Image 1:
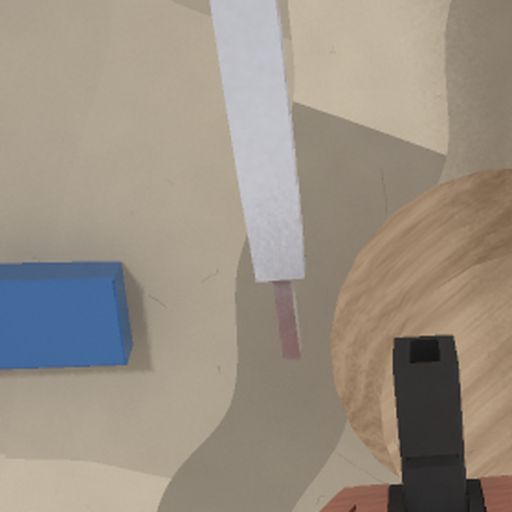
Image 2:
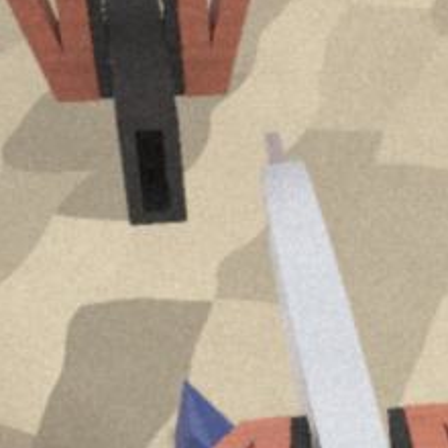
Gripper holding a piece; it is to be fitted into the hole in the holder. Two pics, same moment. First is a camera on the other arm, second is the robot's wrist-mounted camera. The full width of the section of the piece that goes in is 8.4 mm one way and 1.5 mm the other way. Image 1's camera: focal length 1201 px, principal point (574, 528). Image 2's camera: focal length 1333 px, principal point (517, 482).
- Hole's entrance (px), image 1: (424, 350)
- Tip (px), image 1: (293, 354)
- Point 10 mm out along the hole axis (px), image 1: (416, 238)
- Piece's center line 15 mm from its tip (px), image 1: (270, 179)
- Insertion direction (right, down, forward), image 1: [0.03, 0.93, 0.36]
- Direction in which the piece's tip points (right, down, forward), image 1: [0.06, 0.95, 0.30]
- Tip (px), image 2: (274, 164)
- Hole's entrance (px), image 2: (153, 172)
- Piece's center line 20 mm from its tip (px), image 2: (310, 310)
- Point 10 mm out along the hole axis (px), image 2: (162, 238)
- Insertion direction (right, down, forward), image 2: [-0.25, -0.75, 0.61]
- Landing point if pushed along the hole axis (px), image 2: (274, 161)
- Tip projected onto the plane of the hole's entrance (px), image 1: (293, 358)

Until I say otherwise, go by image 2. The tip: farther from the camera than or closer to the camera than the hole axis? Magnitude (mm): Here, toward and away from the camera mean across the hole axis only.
0.7 mm farther

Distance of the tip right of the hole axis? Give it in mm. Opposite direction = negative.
11.7

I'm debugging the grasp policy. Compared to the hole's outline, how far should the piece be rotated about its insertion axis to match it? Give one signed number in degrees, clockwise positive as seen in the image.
4°

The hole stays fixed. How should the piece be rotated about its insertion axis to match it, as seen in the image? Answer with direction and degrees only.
clockwise 4 degrees

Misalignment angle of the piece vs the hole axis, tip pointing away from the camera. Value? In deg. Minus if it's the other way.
-4

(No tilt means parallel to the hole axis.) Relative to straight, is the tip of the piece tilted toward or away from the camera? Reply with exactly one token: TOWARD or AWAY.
TOWARD
